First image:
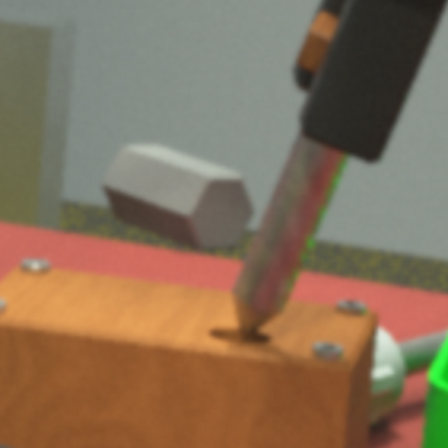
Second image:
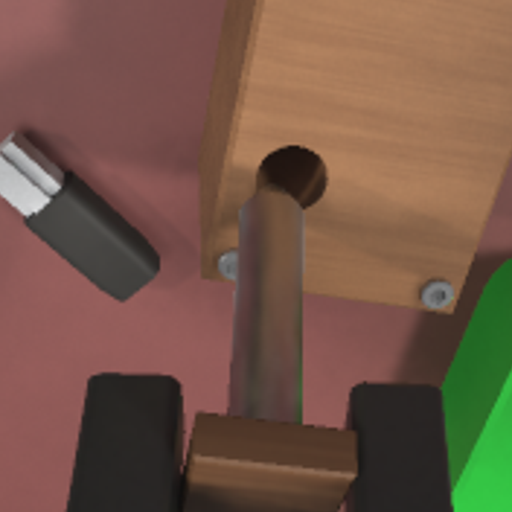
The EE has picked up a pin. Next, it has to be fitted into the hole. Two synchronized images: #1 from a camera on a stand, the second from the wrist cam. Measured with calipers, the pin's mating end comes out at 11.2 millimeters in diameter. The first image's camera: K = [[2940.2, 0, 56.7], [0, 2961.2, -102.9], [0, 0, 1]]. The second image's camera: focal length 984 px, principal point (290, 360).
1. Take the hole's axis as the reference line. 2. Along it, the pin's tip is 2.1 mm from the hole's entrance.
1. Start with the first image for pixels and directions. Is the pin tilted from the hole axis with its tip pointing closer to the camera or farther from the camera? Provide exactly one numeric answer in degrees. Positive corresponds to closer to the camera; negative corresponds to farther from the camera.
-4
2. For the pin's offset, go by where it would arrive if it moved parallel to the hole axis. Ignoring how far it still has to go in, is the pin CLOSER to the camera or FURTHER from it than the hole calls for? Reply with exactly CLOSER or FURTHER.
CLOSER
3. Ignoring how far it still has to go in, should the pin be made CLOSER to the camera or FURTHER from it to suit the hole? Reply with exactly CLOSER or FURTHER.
FURTHER
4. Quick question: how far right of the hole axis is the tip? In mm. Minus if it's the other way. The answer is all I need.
+1
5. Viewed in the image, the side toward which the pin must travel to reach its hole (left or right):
Left
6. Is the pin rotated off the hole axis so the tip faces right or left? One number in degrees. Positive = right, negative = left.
-17
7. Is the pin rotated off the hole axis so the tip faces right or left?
Left
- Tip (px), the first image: (245, 330)
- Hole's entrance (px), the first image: (239, 335)
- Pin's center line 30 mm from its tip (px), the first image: (302, 195)
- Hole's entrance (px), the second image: (291, 179)
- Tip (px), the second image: (272, 189)
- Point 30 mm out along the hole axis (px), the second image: (308, 266)
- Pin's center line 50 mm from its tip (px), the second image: (264, 424)
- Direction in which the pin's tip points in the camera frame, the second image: [0.01, -0.80, 0.59]
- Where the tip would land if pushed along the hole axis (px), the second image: (271, 183)
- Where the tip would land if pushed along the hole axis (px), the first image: (244, 340)
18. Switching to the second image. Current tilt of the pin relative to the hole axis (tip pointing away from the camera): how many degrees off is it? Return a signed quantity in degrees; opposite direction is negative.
-16
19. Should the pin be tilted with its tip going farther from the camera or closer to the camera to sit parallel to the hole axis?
Farther
